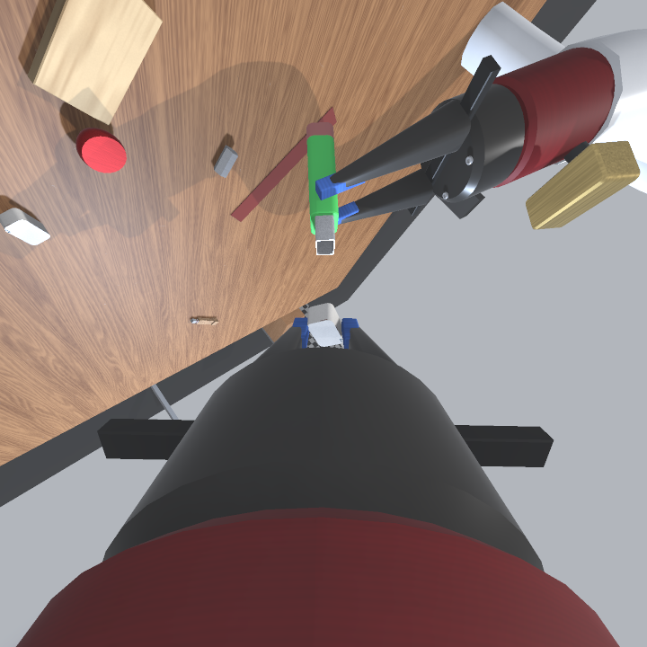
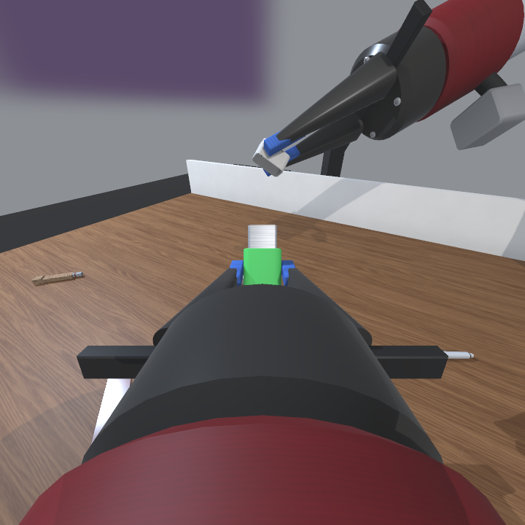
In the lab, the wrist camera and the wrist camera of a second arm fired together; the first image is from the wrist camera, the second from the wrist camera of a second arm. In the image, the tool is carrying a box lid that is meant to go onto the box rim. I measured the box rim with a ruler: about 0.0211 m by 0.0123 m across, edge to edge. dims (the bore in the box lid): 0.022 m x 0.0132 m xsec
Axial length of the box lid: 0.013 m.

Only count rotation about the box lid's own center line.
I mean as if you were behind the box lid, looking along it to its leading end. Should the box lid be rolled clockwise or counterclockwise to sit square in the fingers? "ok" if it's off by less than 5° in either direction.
Clockwise

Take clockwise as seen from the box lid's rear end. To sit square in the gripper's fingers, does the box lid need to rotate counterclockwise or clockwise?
Clockwise
